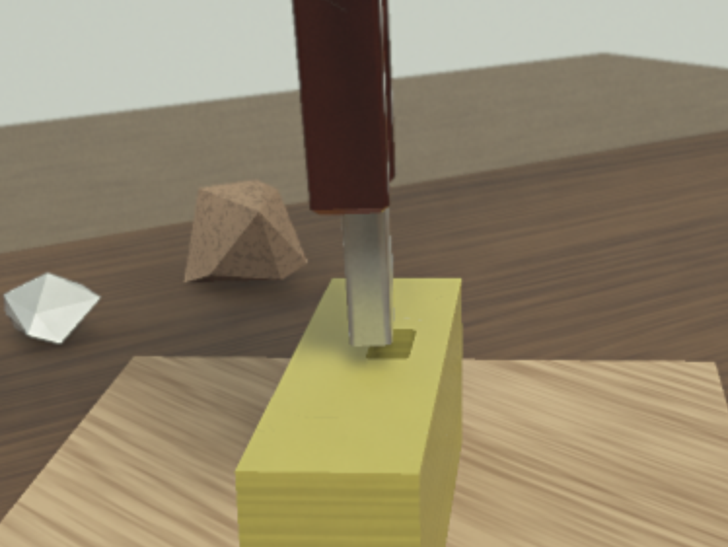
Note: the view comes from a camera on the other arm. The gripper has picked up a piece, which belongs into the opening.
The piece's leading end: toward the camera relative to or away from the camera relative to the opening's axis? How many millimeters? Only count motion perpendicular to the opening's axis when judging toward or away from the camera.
6.2 mm toward

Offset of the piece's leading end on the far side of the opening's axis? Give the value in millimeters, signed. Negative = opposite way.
-6.2
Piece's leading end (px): [372, 330]

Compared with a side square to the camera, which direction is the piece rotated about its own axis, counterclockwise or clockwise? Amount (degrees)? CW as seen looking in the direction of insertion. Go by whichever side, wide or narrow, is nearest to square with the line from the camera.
4° clockwise
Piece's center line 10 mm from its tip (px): [369, 273]
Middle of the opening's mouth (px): [391, 343]

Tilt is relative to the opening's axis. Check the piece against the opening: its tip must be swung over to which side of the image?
Left

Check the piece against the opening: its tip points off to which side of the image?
Right
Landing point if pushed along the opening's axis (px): [373, 354]
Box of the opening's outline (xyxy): [364, 328, 417, 359]
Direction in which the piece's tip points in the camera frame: [0.04, 0.93, 0.36]

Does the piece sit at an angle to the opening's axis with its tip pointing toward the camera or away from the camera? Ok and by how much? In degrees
0°
